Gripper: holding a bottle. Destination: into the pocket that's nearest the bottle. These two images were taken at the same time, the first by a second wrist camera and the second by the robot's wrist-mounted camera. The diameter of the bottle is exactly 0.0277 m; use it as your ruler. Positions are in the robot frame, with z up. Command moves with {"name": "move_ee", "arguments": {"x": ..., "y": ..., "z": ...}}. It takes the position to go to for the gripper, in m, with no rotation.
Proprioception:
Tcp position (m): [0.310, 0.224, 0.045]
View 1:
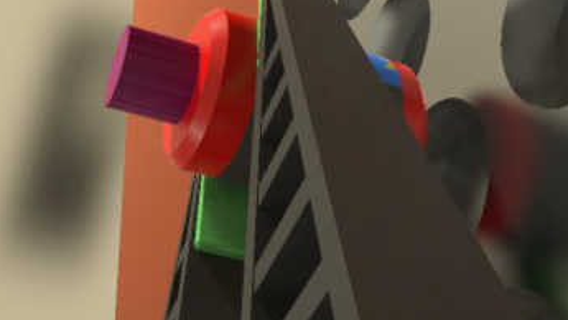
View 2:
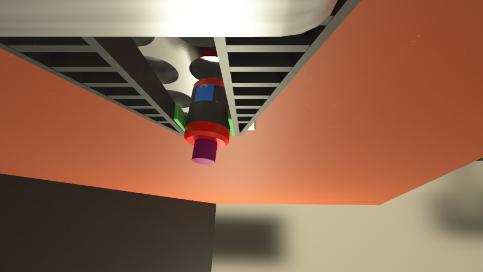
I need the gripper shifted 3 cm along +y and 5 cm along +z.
{"name": "move_ee", "arguments": {"x": 0.310, "y": 0.254, "z": 0.095}}
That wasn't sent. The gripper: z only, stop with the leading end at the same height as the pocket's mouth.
{"name": "move_ee", "arguments": {"x": 0.310, "y": 0.224, "z": 0.038}}
